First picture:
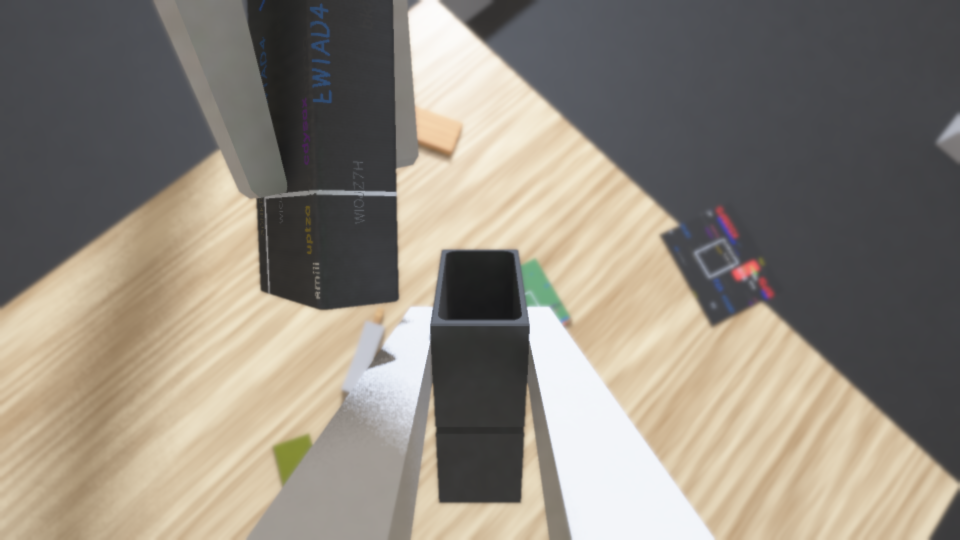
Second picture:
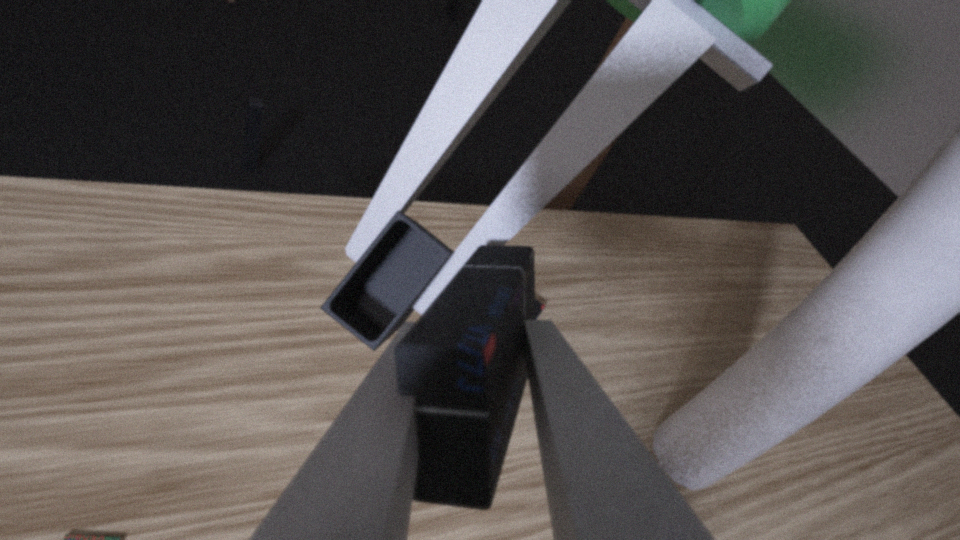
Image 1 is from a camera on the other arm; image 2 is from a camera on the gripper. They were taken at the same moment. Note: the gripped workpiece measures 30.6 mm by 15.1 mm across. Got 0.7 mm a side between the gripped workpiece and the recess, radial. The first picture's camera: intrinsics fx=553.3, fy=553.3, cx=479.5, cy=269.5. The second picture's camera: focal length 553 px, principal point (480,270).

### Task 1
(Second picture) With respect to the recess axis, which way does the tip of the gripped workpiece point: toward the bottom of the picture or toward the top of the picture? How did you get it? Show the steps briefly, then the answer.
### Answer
Tip at (506,300)
50 mm back along its center line: (459,398)
If it were straight, that would be at (522,322)
The difference has a component of 79.9 px toward the bottom of the picture
At about 5.59 px/mm, that's 79.9 / 5.59 = 14.3 mm
Its tail end leans asin(14.3 / 50) = 17° that way, so its tip points toward the top of the picture
=> up
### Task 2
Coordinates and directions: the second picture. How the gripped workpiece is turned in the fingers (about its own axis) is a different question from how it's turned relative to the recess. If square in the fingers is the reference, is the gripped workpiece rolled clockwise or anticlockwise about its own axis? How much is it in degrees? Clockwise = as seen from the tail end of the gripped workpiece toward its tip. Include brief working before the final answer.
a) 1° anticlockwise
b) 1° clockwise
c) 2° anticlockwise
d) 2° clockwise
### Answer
Across its tip, its midline runs from (479,299) to (535,301)
Square in the fingers, that would run from (479,298) to (535,302)
So it's rolled about 2° anticlockwise
=> c
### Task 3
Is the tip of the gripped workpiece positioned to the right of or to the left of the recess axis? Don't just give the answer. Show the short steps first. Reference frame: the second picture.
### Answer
Tip at (506,300), recess at (385,280)
Gap along the axis ≈ 5.8 mm
Pushed straight in, it lands at (505,299)
Its miss has a component of 120.0 px to the right
Scale that way ≈ 3.63 px/mm
Offset = 120.0 / 3.63 = 33.1 mm
=> right
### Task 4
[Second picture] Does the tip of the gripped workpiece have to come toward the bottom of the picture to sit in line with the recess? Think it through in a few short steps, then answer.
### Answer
Tip at (506,300), recess at (385,280)
Gap along the axis ≈ 5.8 mm
Pushed straight in, it lands at (505,299)
Its miss has a component of 18.3 px toward the bottom of the picture
Scale that way ≈ 3.62 px/mm
Offset = 18.3 / 3.62 = 5.1 mm
=> no
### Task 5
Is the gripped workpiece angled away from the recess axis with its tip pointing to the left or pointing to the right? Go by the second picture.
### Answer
right
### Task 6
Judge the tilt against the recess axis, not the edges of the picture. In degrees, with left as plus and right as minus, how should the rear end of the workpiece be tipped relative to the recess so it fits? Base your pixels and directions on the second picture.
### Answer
-13°
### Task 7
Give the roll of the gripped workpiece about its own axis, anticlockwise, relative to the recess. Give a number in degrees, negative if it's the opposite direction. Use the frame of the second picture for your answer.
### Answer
39
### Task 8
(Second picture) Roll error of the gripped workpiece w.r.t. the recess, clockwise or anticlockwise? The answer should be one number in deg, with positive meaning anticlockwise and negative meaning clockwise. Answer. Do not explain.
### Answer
39
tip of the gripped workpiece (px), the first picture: (325,296)
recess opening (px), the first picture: (480,281)
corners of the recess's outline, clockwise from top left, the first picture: (446,250), (513,250), (522,320), (437,320)
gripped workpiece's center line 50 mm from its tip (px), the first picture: (316,19)
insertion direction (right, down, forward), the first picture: [0.00, 0.89, 0.45]
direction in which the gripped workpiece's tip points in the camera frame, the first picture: [0.01, 1.00, 0.10]
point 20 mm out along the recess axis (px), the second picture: (371,284)
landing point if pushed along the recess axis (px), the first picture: (329,322)
